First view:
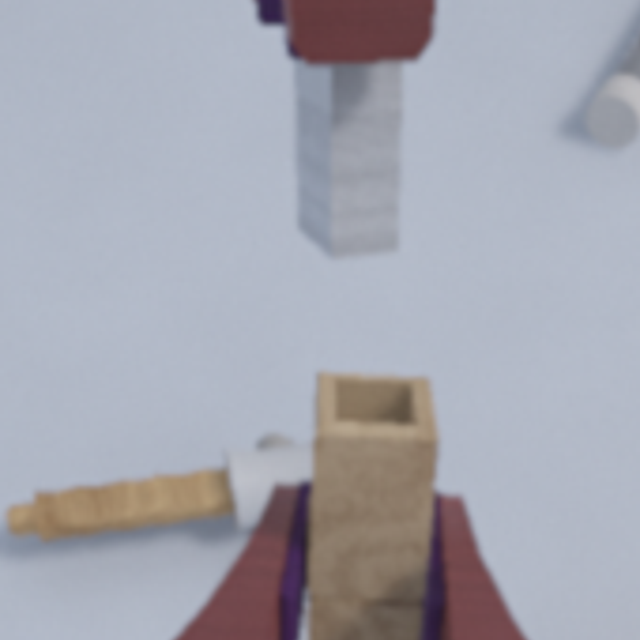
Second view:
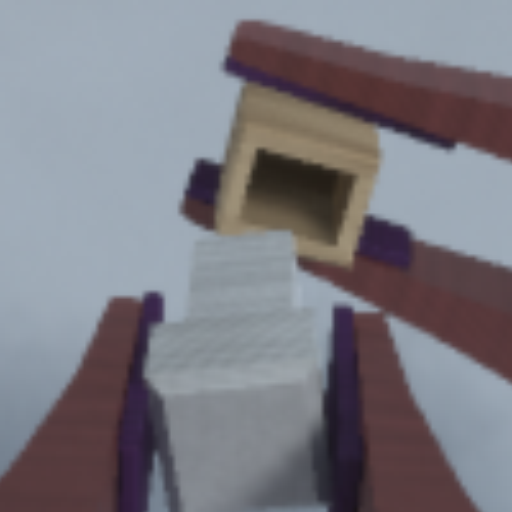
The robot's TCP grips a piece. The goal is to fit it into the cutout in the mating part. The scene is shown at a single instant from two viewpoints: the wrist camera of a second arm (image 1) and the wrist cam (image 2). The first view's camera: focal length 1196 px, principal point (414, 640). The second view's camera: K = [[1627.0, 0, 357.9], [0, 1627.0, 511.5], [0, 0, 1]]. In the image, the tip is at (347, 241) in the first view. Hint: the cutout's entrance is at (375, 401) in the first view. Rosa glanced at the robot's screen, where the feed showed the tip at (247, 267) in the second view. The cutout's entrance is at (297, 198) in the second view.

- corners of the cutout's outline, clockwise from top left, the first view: (335, 378), (412, 382), (417, 425), (335, 421)
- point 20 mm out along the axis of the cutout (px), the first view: (392, 140)
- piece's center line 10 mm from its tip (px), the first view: (347, 102)
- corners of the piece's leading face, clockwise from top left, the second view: (194, 239), (291, 229), (299, 294), (204, 304)
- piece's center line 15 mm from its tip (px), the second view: (244, 350)
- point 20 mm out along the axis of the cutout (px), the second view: (297, 281)
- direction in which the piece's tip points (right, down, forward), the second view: [-0.05, -0.51, 0.86]
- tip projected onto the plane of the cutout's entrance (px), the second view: (251, 220)
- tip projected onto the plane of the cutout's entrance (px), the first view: (340, 383)

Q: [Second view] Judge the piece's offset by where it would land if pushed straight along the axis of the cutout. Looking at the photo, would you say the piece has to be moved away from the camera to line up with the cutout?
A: No

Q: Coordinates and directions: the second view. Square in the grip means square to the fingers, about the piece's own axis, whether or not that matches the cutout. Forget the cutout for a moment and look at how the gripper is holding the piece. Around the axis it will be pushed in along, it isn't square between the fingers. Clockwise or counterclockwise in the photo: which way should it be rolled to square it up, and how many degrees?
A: clockwise, 10 degrees

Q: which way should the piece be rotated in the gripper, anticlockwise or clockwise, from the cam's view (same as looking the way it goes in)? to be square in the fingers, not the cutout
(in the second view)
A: clockwise

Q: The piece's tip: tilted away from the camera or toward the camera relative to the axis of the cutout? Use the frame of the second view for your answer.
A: toward

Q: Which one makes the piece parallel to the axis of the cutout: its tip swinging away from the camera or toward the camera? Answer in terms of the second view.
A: away

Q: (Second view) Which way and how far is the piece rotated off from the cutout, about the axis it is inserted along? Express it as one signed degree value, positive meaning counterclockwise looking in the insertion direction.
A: +22°

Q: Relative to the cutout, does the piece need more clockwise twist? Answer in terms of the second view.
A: Yes.

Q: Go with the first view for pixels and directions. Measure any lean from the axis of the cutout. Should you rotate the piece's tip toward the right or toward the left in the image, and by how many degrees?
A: Toward the left, 2°
